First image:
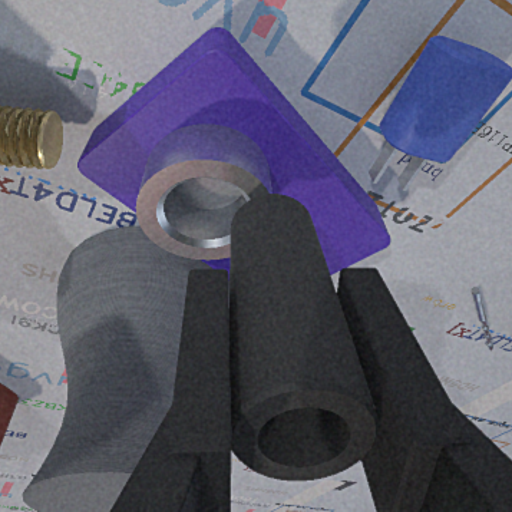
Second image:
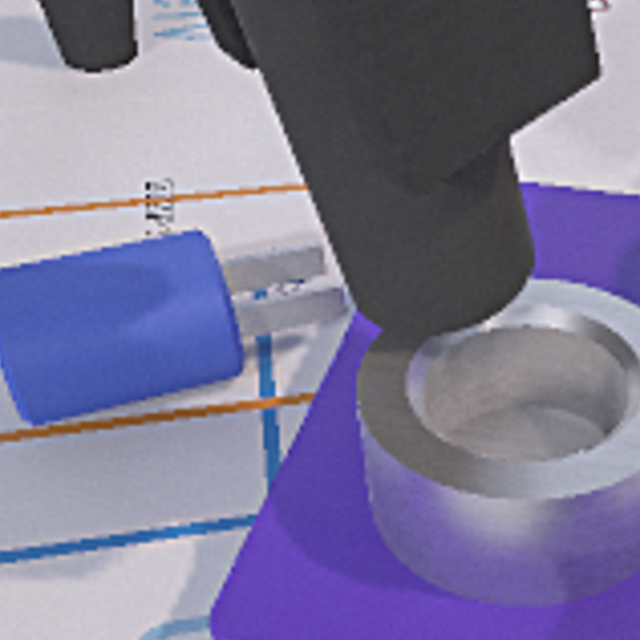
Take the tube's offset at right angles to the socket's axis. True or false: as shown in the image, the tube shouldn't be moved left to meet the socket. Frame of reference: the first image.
False
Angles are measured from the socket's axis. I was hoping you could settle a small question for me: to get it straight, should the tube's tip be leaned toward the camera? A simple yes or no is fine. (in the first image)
Yes
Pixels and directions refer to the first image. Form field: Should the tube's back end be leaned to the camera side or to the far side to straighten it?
The back end should be leaned 13° to the far side.
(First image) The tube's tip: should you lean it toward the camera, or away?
toward
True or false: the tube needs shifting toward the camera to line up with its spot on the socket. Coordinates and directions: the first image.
True
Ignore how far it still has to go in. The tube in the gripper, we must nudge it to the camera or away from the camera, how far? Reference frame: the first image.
To the camera, 2.1 mm.
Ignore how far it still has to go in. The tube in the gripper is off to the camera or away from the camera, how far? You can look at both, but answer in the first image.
Away from the camera, 2.1 mm.
